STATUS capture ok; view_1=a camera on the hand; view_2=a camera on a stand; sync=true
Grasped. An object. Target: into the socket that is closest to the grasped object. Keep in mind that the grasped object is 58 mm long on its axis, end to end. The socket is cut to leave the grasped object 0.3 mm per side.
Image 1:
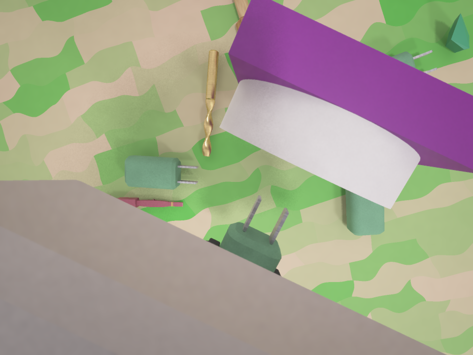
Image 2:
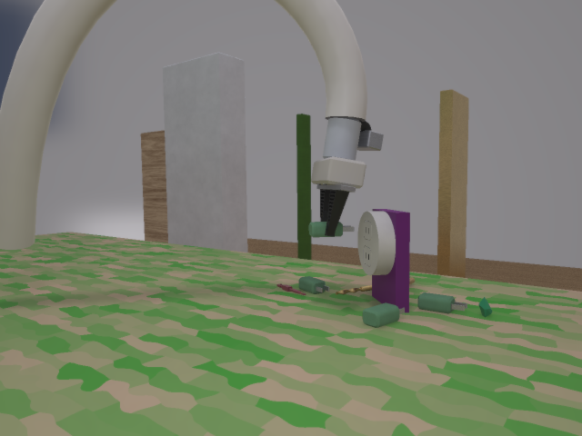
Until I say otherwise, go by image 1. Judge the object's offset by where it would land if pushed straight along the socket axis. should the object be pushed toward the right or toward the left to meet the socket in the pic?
toward the right
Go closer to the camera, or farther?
Farther.
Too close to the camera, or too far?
Too close.
